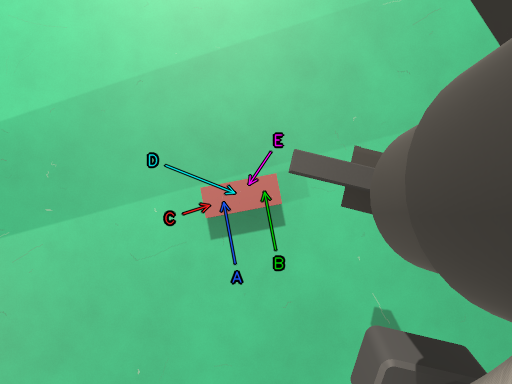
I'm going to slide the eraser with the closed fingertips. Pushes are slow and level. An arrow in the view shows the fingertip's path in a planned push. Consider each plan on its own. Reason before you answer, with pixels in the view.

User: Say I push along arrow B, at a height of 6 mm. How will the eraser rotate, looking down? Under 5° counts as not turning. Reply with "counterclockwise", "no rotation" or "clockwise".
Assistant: Center of mass: (241, 196)
Path: (275, 249) to (264, 192)
Looking along the push, its line passes 17 mm right of the center of mass.
Pushing on the right turns it counterclockwise.
Answer: counterclockwise

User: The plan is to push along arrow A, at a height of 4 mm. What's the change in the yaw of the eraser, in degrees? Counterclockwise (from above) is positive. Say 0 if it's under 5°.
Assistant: Center of mass: (241, 196)
Path: (235, 263) to (223, 202)
Looking along the push, its line passes 14 mm left of the center of mass.
Pushing on the left turns it clockwise.
Answer: -27

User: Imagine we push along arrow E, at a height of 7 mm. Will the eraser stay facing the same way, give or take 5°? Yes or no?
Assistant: Center of mass: (241, 196)
Path: (270, 152) to (249, 184)
The line of the push goes through the center of mass.
The fingertip meets that side 45° from head-on, so it slides along it, and the force ends up left of the center of mass.
That turns it clockwise.
Answer: No
